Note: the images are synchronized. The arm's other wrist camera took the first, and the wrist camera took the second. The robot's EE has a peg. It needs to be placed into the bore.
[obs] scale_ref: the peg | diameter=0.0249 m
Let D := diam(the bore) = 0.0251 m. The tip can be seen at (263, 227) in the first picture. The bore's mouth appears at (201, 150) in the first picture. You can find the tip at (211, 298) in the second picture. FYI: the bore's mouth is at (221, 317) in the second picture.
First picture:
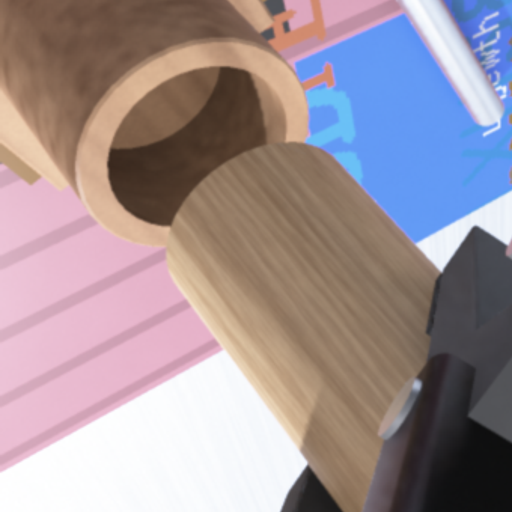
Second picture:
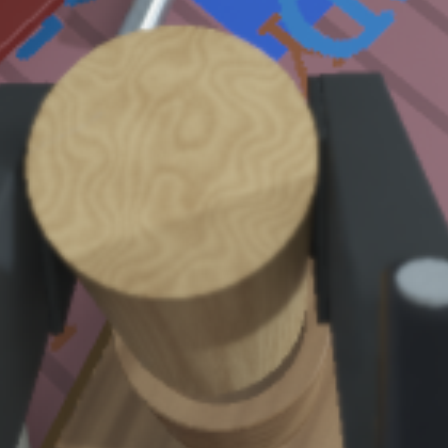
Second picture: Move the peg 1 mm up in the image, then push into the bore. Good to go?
Yes. It's already straight, so go ahead.
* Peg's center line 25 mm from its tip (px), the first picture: (373, 360)
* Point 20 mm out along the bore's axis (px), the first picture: (278, 242)
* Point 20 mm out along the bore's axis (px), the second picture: (213, 285)
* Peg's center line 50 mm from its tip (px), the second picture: (177, 173)
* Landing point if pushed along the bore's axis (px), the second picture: (218, 325)
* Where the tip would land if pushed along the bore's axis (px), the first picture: (195, 146)
